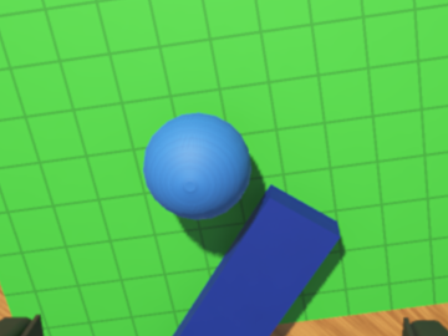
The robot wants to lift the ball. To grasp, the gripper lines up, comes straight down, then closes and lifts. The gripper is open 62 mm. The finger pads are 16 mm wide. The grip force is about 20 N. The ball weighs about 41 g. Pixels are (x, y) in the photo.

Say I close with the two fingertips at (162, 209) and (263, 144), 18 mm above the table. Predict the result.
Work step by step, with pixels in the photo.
Way in: clear.
The fingers overlap it by 32 mm from their tips.
Width at the pads: 50 mm
Once gripped, the pads press on it about 10° from head-on.
Weight: about 41 g
Center of mass: (197, 166), 10 mm horizontally from the middle of where it's gripped
The pads can hold that.
Answer: It's held firmly, and lifts cleanly.
